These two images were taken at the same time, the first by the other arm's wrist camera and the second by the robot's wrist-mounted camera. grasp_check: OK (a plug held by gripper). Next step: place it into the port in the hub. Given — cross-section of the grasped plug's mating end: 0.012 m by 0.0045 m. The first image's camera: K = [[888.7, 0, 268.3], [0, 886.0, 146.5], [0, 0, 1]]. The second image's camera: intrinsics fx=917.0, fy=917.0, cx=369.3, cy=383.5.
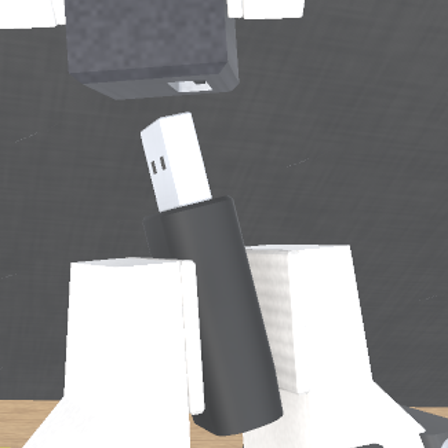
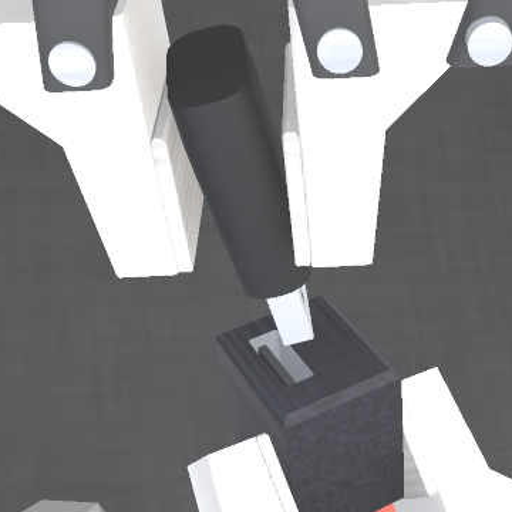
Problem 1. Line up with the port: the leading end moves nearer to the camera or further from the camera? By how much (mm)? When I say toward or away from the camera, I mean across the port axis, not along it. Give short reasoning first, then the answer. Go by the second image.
The second image: leading end at [295, 315], port at [280, 357]
The first image: leading end at [164, 121], port at [191, 86]
Let g be the gap along the axis, d the offset away from the second image's camera, and s the offset to the right in the second image
s ≈ 3.0 mm
In the second image it looks 5.8 mm out along the axis: 0.75 g + 0.66 d - 0.01 s = 5.8
In the first image it looks 4.6 mm out along the axis: 0.99 g + 0.11 d - 0.03 s = 4.6
Solving: g = 4.3 mm, d = 3.9 mm
So: Nearer, 3.9 mm
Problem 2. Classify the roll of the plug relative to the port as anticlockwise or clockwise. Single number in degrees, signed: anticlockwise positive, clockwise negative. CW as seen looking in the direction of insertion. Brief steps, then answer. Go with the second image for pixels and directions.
Across its leading end, its midline runs from [280, 319] to [309, 311]
Matched to the port, that would run from [282, 322] to [308, 308]
So it's rolled about 22° clockwise
So: -22
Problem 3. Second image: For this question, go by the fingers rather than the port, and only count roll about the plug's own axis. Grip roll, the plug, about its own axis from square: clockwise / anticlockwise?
Anticlockwise
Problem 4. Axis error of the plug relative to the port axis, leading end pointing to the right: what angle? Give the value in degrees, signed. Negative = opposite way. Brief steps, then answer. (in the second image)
Leading end at [295, 315]
30 mm back along its center line: [235, 146]
If it were straight, that would be at [271, 130]
The difference has a component of 38.1 px to the left
At about 8.02 px/mm, that's 38.1 / 8.02 = 4.8 mm
Its rear end leans asin(4.8 / 30) = 9° that way, so its leading end points to the right
So: 9
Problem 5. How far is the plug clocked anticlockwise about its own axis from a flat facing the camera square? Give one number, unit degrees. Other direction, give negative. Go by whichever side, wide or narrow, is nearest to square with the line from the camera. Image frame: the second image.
-8
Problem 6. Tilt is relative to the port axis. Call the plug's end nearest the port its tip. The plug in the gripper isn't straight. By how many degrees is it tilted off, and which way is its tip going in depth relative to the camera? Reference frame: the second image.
4°, tip away from the camera
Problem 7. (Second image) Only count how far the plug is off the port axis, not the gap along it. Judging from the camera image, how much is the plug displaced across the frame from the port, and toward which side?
3.0 mm toward the right
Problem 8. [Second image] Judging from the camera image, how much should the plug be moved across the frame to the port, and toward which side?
3.0 mm toward the left
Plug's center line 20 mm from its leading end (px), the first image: [199, 263]
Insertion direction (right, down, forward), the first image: [-0.07, -1.00, 0.04]
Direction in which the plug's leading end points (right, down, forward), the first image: [-0.24, -0.97, 0.05]
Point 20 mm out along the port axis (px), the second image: [264, 245]
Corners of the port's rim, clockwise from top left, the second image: [248, 340], [276, 329], [314, 375], [284, 387]
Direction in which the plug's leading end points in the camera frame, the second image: [0.19, 0.64, 0.74]
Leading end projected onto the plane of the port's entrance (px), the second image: [298, 337]
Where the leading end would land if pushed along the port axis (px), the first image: [162, 90]
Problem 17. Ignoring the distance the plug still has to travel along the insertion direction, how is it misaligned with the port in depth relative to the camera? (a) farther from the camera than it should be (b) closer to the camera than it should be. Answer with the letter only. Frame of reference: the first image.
a
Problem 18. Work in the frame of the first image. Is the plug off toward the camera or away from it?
away
